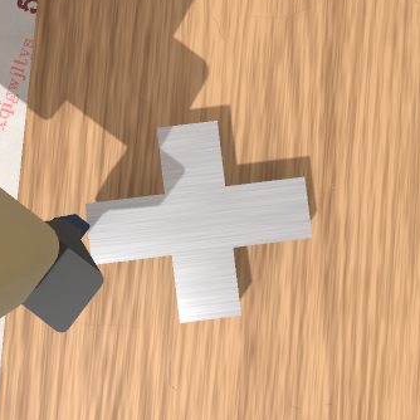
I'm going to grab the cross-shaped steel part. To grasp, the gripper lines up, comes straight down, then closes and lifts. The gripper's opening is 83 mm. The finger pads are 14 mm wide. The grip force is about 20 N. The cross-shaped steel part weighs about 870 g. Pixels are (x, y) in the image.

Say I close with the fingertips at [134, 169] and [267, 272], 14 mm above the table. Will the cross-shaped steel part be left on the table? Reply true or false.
false
